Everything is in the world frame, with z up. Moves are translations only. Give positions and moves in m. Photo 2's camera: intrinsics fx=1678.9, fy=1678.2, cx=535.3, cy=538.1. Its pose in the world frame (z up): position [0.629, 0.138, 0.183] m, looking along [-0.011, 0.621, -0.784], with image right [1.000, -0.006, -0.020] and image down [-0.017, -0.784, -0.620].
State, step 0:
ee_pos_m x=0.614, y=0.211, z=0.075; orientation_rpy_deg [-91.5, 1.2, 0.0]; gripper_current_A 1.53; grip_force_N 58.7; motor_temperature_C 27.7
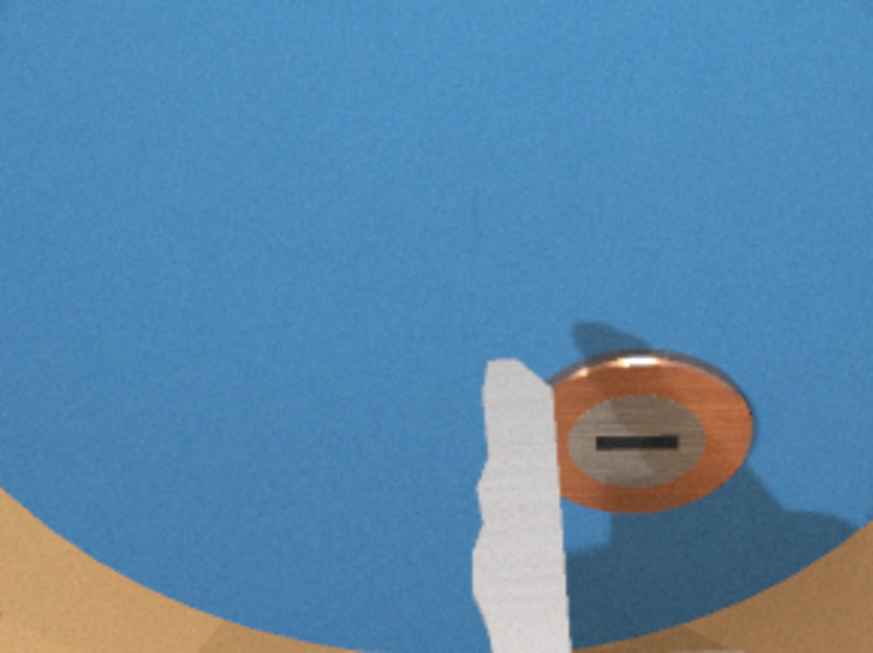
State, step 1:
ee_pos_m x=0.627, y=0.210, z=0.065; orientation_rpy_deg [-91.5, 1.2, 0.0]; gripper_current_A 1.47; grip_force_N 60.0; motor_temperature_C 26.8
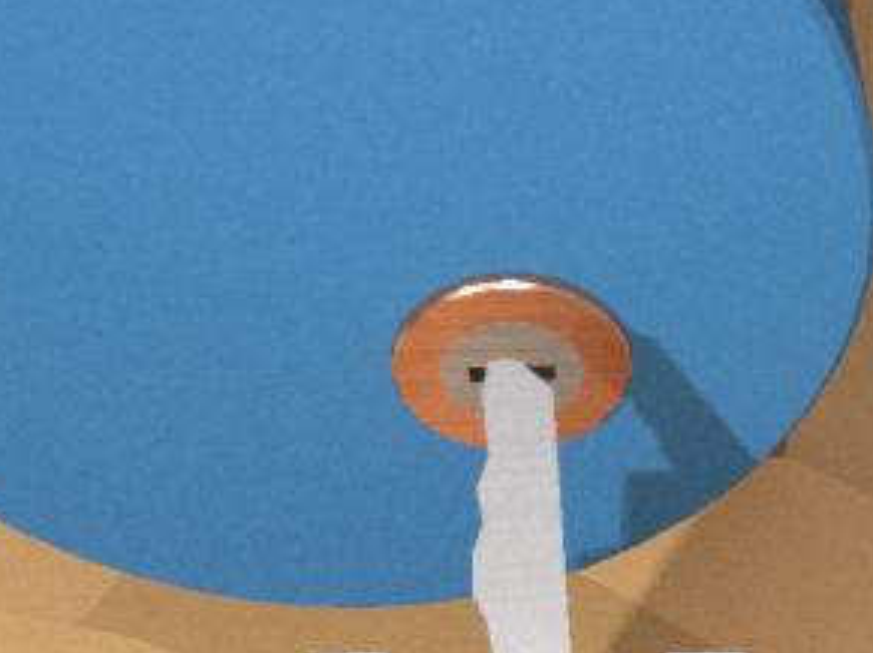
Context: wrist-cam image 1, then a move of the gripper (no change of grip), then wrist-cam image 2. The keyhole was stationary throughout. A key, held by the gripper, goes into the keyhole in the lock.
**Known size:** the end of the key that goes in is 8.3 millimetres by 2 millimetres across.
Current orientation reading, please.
[-91.5, 1.2, 0.0]

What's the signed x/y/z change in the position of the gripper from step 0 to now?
x=0.013, y=-0.001, z=-0.010
